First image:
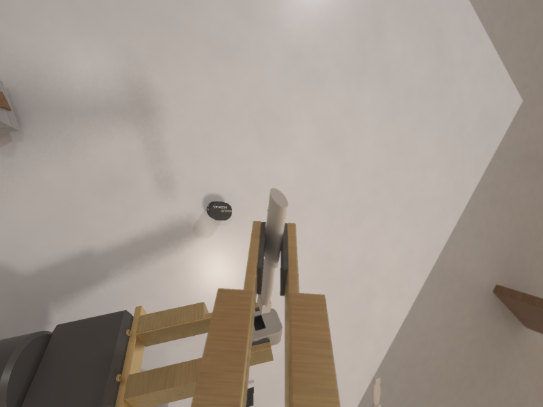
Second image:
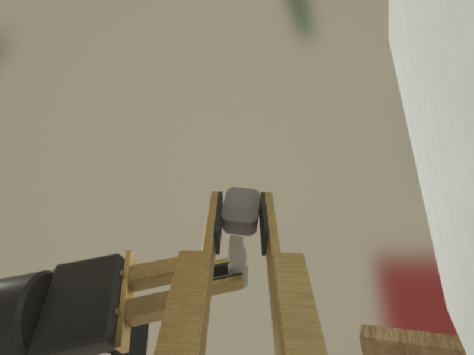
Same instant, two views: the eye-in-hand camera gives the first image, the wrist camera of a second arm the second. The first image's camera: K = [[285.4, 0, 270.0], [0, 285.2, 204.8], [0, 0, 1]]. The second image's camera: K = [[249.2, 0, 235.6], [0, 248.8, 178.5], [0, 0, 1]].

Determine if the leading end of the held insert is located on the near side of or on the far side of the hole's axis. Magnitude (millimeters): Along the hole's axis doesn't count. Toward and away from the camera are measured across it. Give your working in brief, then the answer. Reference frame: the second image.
The second image: leading end at (236, 239), hole at (242, 221)
The first image: leading end at (263, 307), hole at (258, 322)
Let g be the gap along the axis, d the offset away from the second image's camera, and s the offset to the right in the second image
s ≈ -4.8 mm
In the second image it looks 13.4 mm out along the axis: 0.57 g - 0.82 d - 0.02 s = 13.4
In the first image it looks 2.9 mm across the axis (right is positive): 0.98 d - 0.19 s = 2.9
Solving: g = 26.3 mm, d = 2.0 mm
Final answer: far side, 2.0 mm
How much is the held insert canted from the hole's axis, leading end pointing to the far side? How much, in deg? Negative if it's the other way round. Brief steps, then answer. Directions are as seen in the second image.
Leading end at (236, 239)
50 mm back along its center line: (237, 265)
If it were straight, that would be at (237, 267)
The difference has a component of 1.8 px to the far side
At about 1.03 px/mm, that's 1.8 / 1.03 = 1.7 mm
Its rear end leans asin(1.7 / 50) = 2° that way, so its leading end points to the near side
Final answer: -2
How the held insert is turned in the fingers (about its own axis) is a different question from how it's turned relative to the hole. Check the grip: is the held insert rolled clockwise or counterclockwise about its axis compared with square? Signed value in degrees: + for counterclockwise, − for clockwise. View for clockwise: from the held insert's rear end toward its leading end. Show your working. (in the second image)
Across its leading end, its midline runs from (229, 238) to (242, 240)
Square in the fingers, that would run from (230, 240) to (242, 237)
So it's rolled about 21° counterclockwise
Final answer: +21
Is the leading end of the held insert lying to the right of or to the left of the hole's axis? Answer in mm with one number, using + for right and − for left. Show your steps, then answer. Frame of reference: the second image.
Leading end at (236, 239), hole at (242, 221)
Gap along the axis ≈ 26.3 mm
Pushed straight in, it lands at (235, 219)
Its miss has a component of 6.8 px left
Scale that way ≈ 1.42 px/mm
Offset = 6.8 / 1.42 = 4.8 mm
Final answer: -4.8
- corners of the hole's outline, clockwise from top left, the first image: (252, 317), (260, 315), (265, 327), (256, 330)
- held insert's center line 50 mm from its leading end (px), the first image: (270, 258)
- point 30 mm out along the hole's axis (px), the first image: (260, 298)
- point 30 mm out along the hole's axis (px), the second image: (242, 243)
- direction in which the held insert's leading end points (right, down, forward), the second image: [-0.03, -0.68, -0.74]
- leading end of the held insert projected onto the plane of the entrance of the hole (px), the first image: (261, 327)
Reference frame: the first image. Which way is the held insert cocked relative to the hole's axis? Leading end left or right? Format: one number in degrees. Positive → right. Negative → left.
-2
